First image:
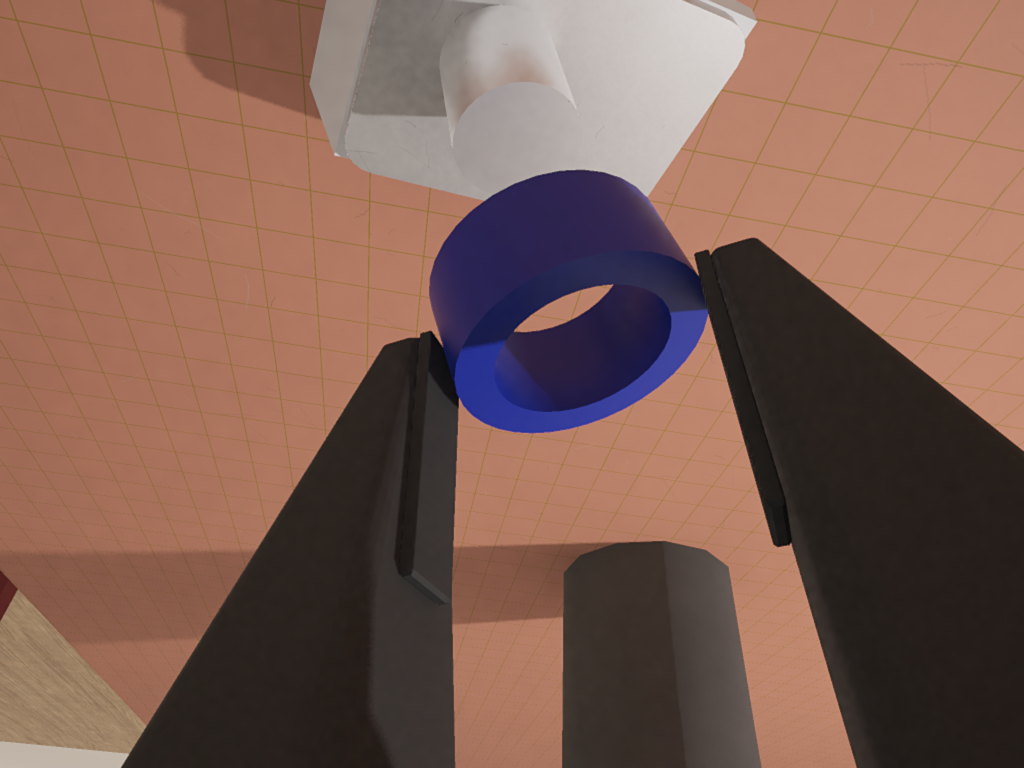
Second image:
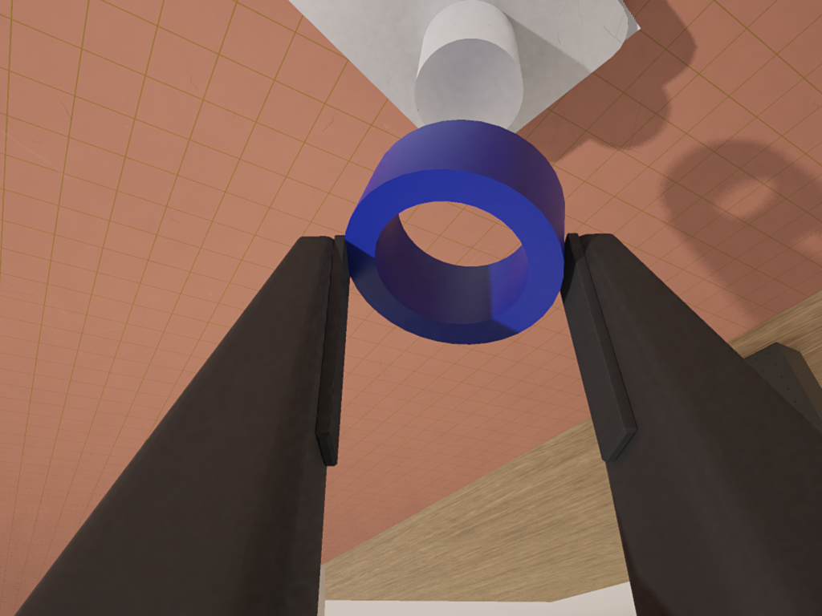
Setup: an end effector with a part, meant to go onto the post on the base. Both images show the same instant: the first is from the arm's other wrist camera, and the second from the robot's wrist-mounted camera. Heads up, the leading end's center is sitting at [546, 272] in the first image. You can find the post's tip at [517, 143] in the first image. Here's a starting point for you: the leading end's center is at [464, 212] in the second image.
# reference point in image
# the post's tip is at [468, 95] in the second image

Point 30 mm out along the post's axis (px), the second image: [467, 176]
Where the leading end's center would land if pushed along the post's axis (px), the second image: [465, 117]
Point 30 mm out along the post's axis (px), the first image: [551, 276]
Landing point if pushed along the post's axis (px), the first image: [508, 120]
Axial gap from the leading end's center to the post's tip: 33.3 mm

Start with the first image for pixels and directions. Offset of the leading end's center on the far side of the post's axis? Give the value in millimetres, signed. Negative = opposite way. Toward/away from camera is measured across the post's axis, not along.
-4.5

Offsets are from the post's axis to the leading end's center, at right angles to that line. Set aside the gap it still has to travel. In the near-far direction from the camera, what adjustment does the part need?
Move it farther from the camera.
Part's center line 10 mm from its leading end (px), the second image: [454, 250]
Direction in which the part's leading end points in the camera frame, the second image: [0.21, -0.68, 0.71]

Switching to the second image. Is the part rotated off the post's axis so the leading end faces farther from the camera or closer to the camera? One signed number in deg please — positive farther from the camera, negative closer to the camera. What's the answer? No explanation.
1

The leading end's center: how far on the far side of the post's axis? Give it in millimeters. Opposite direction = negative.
4.5

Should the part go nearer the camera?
Yes
